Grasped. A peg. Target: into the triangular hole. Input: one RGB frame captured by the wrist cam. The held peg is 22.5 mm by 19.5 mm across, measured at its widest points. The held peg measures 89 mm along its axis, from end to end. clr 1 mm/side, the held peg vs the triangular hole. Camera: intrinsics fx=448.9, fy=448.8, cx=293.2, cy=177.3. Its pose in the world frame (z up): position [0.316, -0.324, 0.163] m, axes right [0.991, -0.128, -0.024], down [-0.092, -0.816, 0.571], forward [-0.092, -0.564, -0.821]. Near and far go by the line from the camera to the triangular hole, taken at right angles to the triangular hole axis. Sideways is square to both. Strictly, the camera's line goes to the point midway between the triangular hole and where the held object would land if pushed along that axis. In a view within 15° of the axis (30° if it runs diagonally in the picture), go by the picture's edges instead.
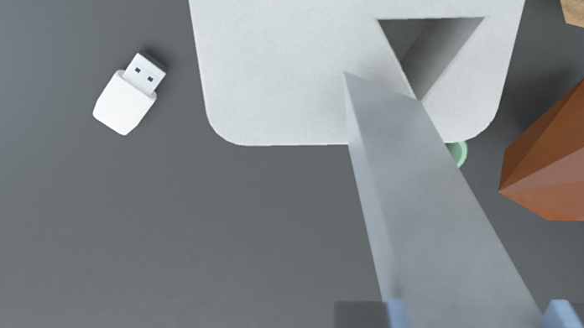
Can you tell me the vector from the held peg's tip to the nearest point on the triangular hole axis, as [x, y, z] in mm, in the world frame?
[14.8, 12.6, 0.0]
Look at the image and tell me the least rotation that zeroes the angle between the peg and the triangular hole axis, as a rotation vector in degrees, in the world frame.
[0, -2, 0]
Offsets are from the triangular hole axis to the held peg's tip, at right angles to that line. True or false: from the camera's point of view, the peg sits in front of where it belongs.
False
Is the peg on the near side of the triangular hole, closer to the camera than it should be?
No
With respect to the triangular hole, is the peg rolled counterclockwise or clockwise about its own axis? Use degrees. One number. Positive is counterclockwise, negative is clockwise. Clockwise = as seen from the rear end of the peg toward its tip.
-24
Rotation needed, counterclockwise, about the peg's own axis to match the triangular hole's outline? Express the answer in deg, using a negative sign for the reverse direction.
24
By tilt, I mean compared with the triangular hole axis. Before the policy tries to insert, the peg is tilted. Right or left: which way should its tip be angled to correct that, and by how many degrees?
Right, 2 degrees
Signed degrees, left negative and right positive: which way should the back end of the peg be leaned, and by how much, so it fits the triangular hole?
-2°
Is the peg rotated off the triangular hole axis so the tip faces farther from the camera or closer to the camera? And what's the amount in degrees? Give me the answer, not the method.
1° closer
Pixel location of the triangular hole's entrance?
[427, 49]
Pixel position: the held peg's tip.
[370, 107]
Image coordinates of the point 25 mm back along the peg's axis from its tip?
[388, 158]
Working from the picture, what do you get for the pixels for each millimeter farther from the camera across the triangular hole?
3.7
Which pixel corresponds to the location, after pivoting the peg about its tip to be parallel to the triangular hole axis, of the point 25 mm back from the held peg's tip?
[383, 158]
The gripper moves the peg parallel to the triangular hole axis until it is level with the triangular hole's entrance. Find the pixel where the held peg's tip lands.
[368, 101]
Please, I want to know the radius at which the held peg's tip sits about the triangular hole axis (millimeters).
19
